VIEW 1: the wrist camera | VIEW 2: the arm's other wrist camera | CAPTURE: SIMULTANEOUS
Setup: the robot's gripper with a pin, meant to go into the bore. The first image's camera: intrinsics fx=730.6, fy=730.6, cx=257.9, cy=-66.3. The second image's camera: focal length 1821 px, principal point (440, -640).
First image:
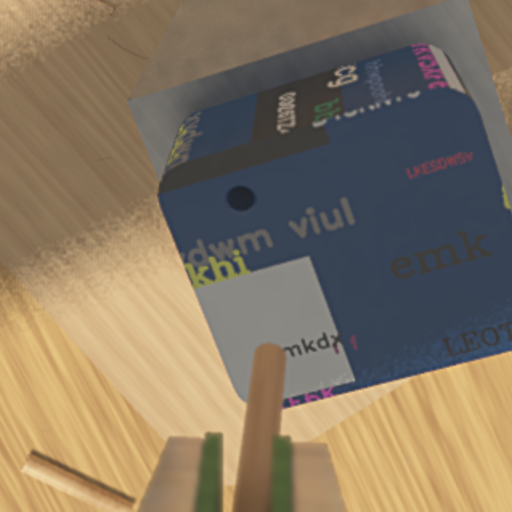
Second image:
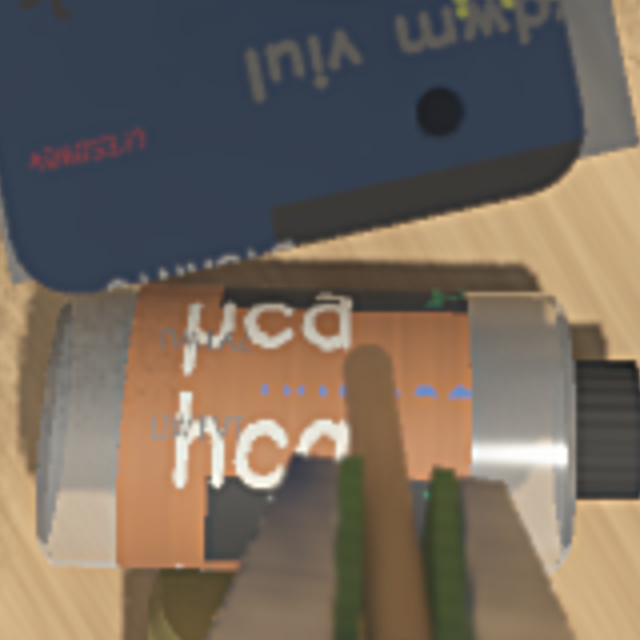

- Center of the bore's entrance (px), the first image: (240, 200)
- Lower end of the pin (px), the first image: (270, 356)
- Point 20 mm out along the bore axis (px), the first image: (230, 271)
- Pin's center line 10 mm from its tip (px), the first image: (262, 428)
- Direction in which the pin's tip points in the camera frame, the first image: [0.10, -0.22, 0.97]
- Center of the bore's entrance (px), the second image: (439, 113)
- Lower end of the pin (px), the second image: (367, 369)
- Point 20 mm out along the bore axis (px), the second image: (449, 197)
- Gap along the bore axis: 42.5 mm
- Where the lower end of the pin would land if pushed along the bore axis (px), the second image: (366, 152)
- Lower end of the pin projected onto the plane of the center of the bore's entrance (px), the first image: (279, 177)

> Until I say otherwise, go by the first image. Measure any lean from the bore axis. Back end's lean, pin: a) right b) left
b

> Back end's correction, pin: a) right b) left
a

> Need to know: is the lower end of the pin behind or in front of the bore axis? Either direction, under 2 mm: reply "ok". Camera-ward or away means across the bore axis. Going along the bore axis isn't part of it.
In front

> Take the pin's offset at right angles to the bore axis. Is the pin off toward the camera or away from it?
toward

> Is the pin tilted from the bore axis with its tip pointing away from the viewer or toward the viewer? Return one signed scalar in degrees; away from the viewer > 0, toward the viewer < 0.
-2.1

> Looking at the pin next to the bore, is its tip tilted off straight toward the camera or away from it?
Its tip is tilted off toward the camera.

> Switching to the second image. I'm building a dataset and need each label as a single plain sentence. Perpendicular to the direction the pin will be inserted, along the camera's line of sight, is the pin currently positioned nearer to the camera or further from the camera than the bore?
It is positioned further from the camera.

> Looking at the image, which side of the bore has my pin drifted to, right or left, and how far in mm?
Left, 7.7 mm

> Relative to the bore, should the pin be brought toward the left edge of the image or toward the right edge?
It should be brought toward the right edge.
